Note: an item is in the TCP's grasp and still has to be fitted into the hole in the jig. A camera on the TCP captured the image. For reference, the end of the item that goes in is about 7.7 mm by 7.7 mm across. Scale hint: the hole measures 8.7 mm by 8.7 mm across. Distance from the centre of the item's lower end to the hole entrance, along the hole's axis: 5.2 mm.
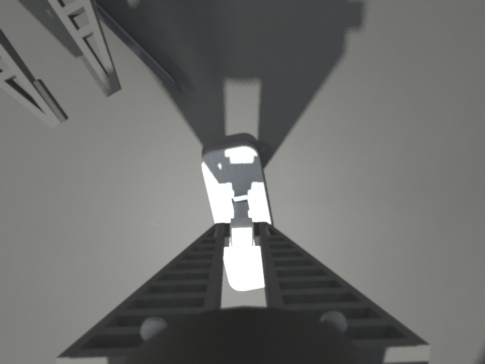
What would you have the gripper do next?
Roll the item 10 degrees anticlockwise, as seen from its rear end. Then push it straight in.
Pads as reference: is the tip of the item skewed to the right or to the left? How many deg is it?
1 degree left
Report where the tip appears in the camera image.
[240, 208]
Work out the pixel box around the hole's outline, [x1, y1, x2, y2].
[231, 195, 249, 213]
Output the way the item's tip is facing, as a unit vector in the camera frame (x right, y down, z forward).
[-0.04, -0.31, 0.95]
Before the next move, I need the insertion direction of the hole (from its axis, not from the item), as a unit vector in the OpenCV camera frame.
[-0.04, -0.31, 0.95]
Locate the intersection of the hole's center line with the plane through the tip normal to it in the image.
[240, 207]
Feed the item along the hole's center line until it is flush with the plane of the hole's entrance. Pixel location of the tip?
[240, 205]
